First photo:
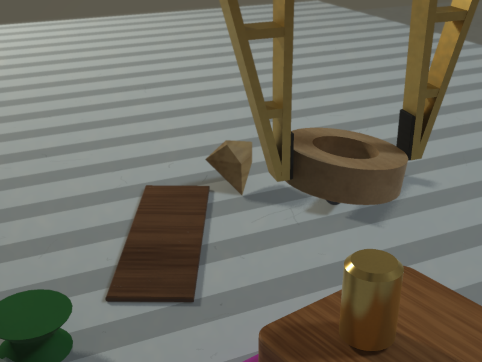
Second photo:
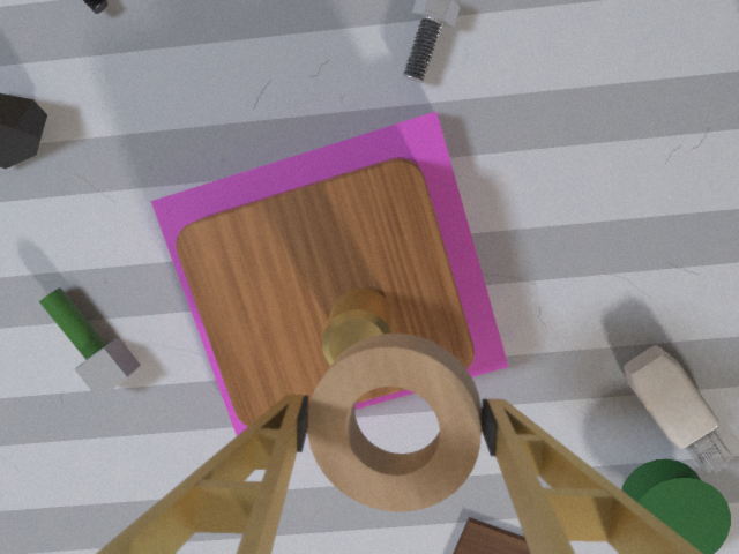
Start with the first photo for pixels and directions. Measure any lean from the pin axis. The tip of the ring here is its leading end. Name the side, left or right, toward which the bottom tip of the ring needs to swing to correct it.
right
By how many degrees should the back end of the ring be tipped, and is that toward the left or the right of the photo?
6.4°, toward the left.
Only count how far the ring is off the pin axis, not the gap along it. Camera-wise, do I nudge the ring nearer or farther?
nearer
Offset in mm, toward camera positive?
-1 mm
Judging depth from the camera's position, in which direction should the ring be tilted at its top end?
Toward the camera's position
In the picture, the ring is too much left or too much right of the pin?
Too much left
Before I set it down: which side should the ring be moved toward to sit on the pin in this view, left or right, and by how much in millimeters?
Right, 13 millimeters
